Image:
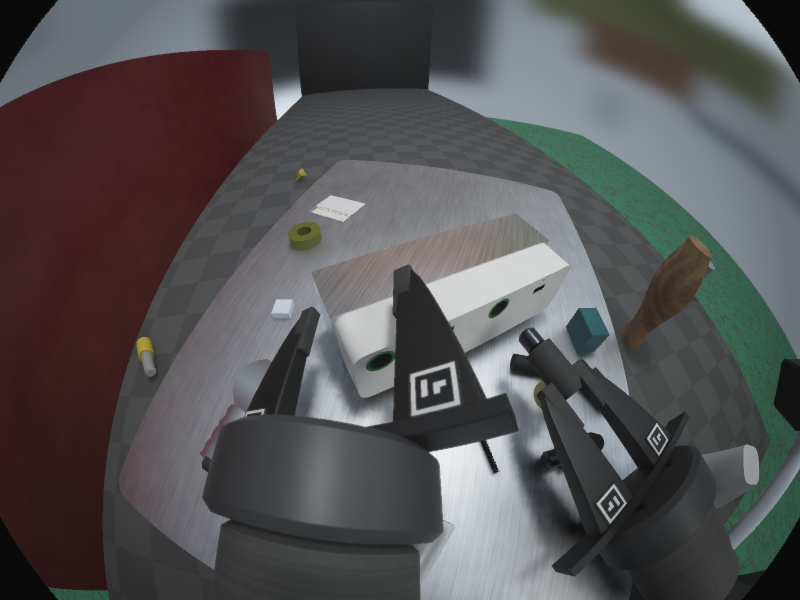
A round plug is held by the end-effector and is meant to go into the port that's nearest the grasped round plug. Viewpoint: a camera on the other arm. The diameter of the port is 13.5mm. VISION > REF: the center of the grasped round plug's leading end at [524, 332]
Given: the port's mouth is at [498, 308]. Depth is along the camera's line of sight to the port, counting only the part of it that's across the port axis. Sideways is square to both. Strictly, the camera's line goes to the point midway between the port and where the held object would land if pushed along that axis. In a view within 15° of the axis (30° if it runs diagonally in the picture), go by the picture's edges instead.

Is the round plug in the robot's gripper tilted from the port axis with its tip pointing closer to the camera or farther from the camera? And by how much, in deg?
Farther, 2°

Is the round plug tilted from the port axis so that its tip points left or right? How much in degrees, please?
Right, 1°

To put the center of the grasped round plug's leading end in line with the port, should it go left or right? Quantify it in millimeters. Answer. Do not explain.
Left, 2 mm

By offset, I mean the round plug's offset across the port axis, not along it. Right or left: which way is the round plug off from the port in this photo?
It's off to the right.
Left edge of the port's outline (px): [491, 315]
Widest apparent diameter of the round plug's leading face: 14 px
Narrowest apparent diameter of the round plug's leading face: 4 px
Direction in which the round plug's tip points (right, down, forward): [-0.43, -0.67, 0.61]
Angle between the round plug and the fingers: 3°
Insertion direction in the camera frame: [-0.46, -0.67, 0.58]

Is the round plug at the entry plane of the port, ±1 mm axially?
No
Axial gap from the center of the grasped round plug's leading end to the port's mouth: 23 mm
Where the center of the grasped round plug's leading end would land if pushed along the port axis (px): [502, 306]
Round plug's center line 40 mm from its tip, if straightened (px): [565, 381]
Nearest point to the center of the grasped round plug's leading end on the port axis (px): [521, 334]
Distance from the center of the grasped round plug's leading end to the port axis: 3 mm
